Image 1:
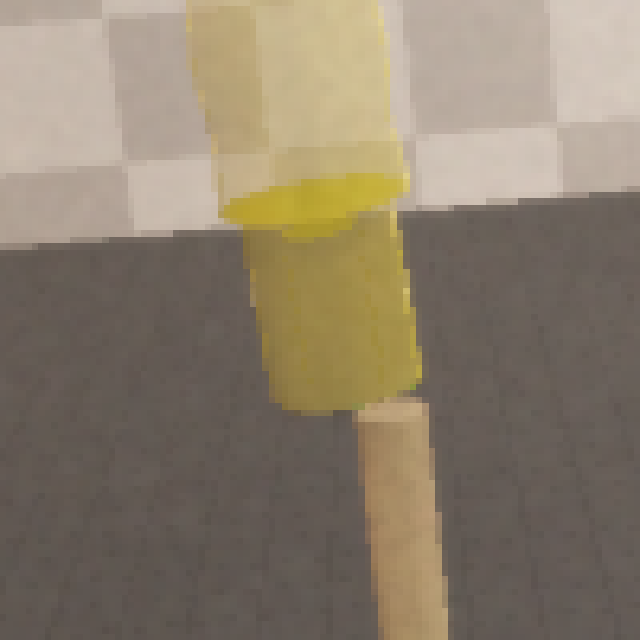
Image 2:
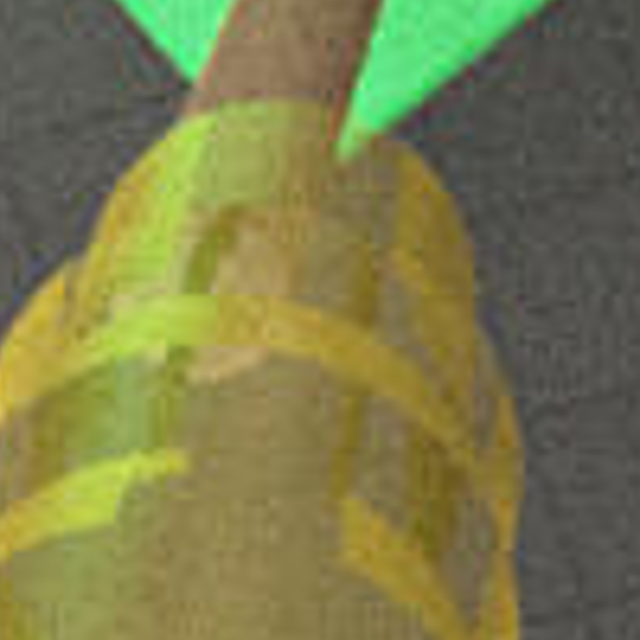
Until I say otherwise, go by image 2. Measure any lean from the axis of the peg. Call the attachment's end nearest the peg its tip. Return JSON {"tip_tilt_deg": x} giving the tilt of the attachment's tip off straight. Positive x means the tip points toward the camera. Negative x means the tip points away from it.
{"tip_tilt_deg": -2}
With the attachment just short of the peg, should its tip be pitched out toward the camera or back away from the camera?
Out toward the camera
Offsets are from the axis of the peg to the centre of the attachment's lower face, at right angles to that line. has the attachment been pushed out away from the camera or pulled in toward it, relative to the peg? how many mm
pulled in toward the camera, 2.5 mm
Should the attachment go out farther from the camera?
Yes
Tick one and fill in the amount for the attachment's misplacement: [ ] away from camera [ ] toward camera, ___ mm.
Toward camera, 2.5 mm
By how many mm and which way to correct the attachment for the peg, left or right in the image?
2.7 mm left
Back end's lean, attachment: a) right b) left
a
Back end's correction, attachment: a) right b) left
b
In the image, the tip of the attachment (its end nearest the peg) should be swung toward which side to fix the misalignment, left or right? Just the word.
right
